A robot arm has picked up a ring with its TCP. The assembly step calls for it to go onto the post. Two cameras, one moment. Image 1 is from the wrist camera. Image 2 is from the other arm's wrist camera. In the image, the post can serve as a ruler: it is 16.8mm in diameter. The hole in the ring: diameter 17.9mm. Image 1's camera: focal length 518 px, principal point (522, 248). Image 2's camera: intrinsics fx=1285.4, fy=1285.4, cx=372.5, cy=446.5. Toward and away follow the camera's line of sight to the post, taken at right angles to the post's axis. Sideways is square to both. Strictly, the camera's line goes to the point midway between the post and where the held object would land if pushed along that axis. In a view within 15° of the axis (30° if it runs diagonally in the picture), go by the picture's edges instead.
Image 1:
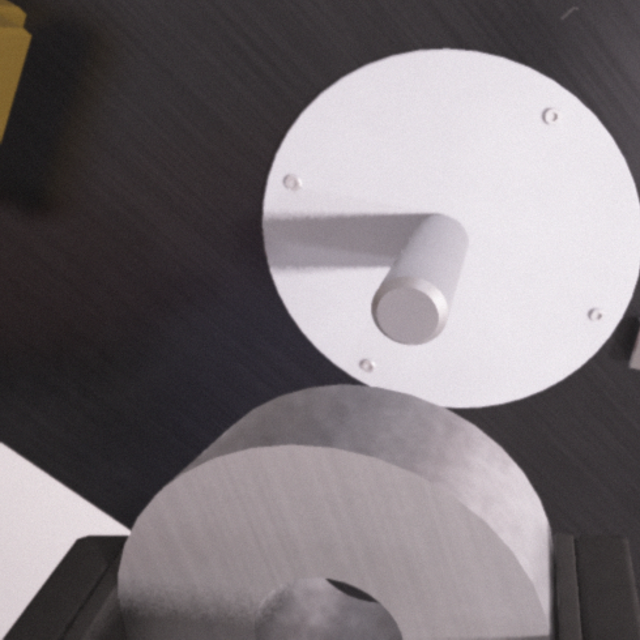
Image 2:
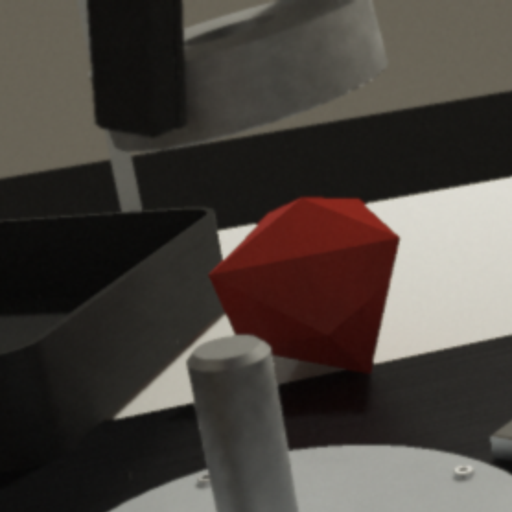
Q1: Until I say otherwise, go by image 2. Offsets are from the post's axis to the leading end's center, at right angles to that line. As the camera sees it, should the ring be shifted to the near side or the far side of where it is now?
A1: the far side
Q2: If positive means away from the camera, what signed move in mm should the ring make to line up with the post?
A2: +4.2 mm
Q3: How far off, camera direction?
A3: 4.2 mm too close to the camera.
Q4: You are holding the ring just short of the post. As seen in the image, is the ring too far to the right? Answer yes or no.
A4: Yes
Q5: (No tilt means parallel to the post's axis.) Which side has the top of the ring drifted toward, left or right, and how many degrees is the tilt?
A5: Left, 8°
